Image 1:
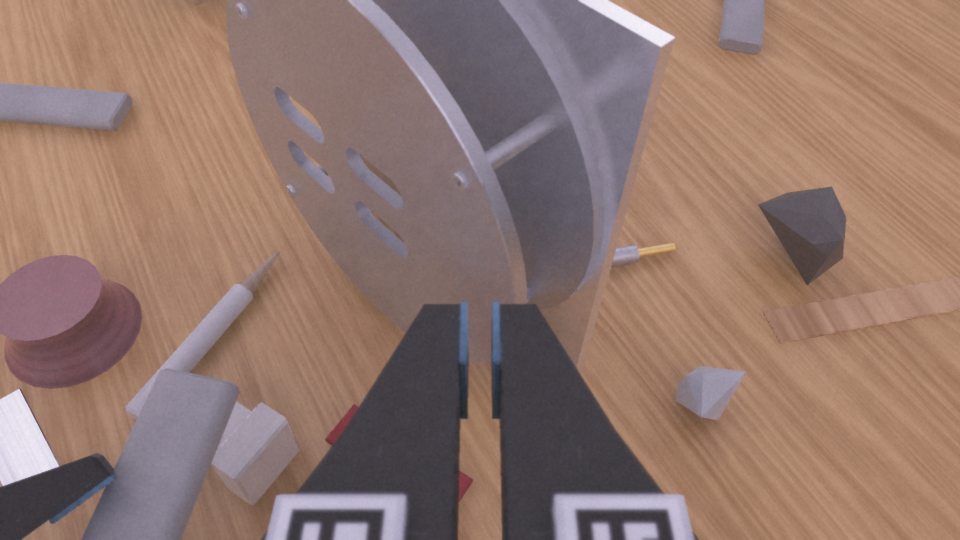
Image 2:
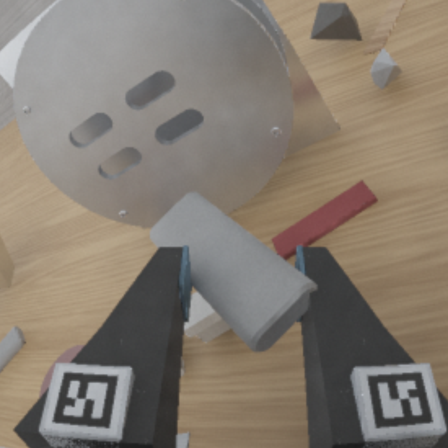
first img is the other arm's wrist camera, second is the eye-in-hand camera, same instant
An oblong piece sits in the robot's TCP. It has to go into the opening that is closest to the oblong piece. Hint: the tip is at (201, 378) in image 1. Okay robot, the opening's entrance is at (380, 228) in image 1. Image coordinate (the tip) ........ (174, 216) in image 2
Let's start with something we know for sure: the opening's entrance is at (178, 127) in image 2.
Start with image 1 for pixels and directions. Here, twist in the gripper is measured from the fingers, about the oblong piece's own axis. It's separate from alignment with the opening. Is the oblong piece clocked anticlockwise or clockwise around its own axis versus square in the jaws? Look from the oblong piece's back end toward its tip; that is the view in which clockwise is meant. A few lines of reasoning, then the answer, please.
Across its tip, its midline runs from (165, 371) to (236, 385)
Square in the fingers, that would run from (163, 364) to (237, 391)
So it's rolled about 33° anticlockwise
Final answer: anticlockwise
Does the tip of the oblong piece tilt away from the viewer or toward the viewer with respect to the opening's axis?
away
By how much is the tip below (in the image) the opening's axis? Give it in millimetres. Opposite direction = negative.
7.1
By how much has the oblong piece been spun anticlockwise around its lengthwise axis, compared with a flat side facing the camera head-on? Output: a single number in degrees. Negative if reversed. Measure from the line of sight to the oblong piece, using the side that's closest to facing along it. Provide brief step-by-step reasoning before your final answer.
Across its tip, its midline runs from (165, 371) to (236, 385)
Square to the camera, that would run from (162, 365) to (238, 390)
So it's rolled about 27° anticlockwise
Final answer: 27
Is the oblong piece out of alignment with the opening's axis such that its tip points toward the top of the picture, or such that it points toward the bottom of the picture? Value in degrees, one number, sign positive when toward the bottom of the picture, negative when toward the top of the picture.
-32
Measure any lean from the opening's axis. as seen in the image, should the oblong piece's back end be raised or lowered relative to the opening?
it should be raised.
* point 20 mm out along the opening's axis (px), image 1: (330, 262)
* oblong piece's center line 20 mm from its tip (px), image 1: (170, 448)
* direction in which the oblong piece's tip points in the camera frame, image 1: [0.21, -0.85, 0.48]
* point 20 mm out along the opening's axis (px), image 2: (173, 149)
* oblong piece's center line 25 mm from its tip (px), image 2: (208, 248)
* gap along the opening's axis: 70.3 mm
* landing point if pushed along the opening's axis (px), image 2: (193, 122)
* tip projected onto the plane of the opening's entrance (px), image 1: (396, 245)
